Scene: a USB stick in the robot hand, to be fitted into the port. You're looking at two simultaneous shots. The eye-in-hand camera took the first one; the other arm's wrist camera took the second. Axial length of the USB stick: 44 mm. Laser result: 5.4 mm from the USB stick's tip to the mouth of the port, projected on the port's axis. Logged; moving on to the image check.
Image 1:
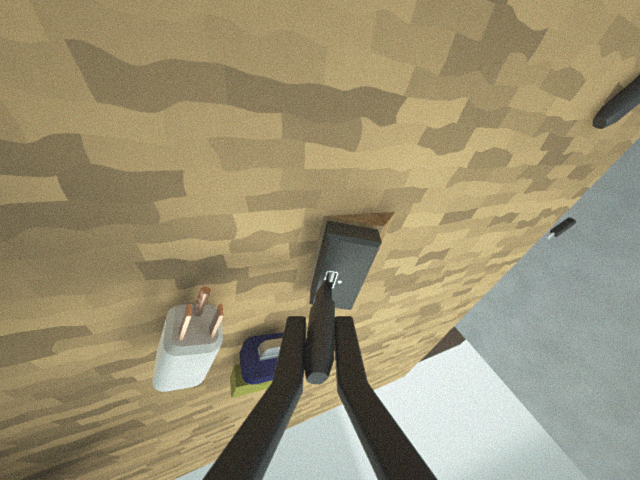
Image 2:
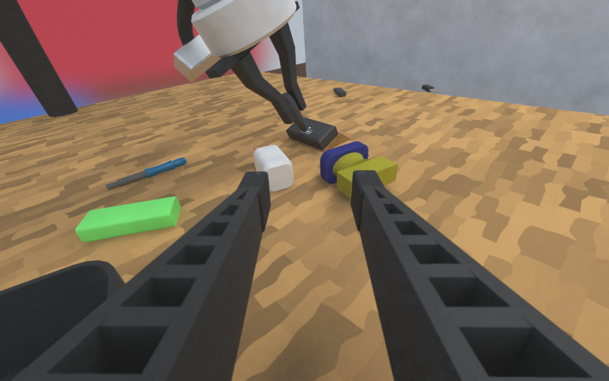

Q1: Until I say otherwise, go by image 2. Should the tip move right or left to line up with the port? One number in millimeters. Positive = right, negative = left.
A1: 2.4

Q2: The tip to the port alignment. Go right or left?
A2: Right

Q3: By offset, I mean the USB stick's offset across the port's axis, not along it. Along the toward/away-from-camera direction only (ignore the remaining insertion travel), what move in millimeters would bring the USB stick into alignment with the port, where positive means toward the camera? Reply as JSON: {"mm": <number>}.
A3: {"mm": -2.3}

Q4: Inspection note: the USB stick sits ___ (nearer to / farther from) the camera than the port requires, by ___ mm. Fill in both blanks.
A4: Nearer to, 2.3 mm

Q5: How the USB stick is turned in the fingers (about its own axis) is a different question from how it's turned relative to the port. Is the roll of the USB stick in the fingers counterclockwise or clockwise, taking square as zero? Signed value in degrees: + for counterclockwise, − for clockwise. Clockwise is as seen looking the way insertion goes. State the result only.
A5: -24

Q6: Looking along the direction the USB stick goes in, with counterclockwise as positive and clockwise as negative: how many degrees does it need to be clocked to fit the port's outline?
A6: 14°

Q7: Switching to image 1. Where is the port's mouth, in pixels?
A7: (330, 280)

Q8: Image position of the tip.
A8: (323, 287)

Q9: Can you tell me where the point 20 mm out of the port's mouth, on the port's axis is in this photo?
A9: (330, 311)

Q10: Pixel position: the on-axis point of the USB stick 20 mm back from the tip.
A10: (321, 320)

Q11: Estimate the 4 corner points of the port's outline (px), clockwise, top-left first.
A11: (327, 271), (337, 272), (332, 288), (323, 286)

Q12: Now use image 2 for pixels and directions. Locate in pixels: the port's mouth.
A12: (306, 131)

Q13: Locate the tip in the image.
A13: (303, 129)

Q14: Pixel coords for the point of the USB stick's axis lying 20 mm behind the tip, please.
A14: (295, 114)

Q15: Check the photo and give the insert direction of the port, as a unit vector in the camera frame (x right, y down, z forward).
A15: [0.35, 0.60, 0.72]

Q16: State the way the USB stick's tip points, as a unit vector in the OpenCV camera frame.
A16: [0.40, 0.58, 0.71]

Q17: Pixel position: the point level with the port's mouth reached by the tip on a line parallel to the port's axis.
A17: (305, 133)

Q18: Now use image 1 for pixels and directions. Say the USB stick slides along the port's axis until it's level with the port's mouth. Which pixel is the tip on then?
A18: (324, 280)

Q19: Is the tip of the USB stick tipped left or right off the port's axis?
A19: Right
